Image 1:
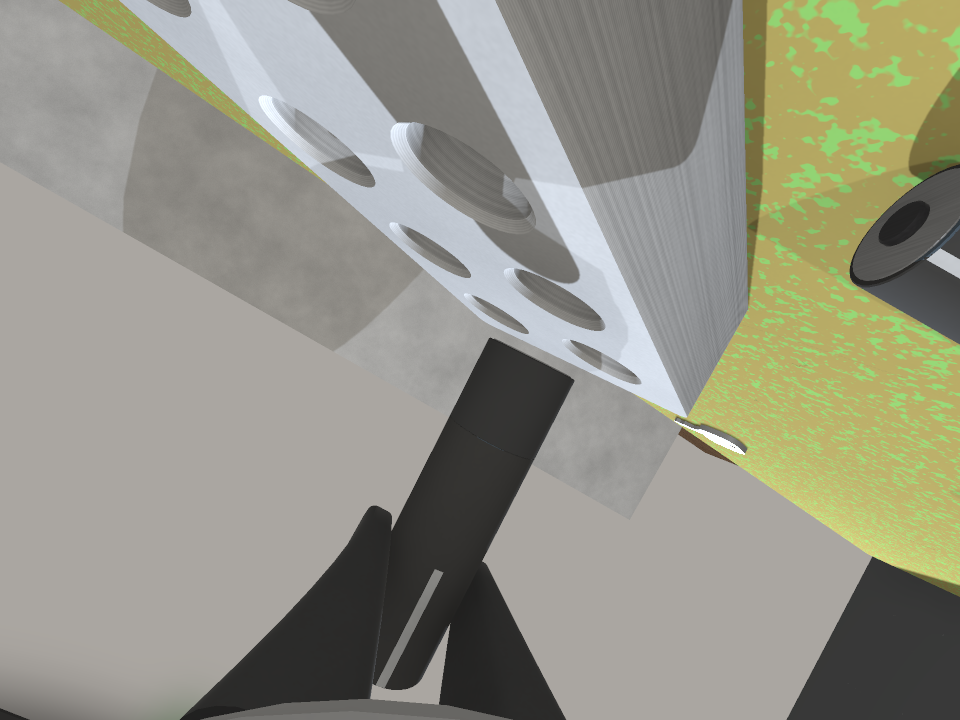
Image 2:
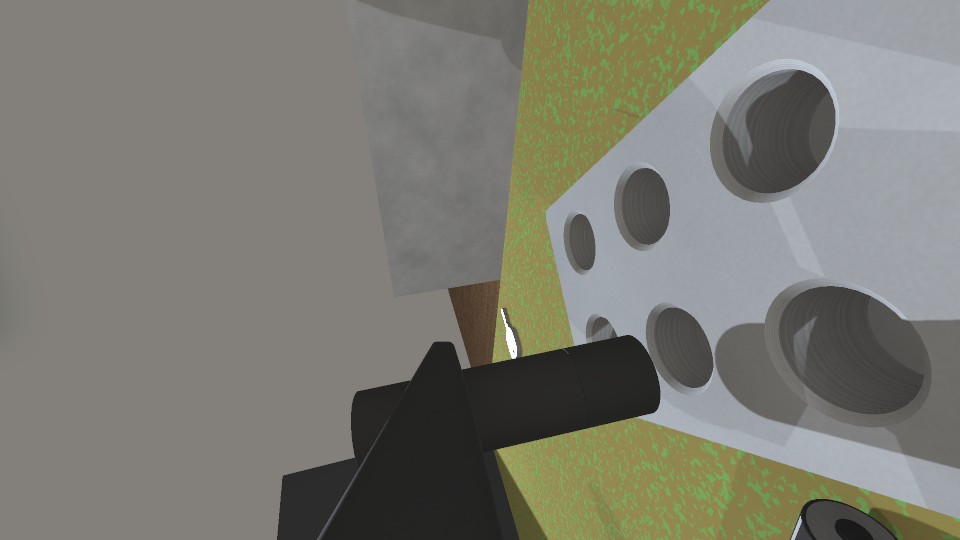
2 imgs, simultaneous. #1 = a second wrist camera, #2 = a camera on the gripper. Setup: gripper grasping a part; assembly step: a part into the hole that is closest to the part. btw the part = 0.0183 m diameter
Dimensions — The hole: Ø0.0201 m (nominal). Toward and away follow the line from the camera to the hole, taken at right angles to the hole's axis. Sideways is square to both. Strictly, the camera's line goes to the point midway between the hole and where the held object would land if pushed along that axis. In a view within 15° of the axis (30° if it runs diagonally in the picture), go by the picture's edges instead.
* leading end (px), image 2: (639, 372)
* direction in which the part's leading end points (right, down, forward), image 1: [0.45, -0.89, -0.03]

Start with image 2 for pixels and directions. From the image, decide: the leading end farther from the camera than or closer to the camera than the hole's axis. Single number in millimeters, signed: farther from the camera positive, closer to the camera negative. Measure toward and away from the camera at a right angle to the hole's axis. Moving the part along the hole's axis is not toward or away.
-1.0
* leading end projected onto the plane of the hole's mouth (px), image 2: (683, 362)
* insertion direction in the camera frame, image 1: [0.51, -0.86, 0.06]
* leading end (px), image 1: (532, 357)
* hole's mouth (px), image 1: (553, 300)

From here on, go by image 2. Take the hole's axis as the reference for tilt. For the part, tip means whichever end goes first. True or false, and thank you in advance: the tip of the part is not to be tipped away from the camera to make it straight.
False
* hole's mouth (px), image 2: (675, 348)
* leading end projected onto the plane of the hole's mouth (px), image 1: (564, 302)
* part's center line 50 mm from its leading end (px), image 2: (429, 419)
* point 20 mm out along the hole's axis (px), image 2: (603, 364)
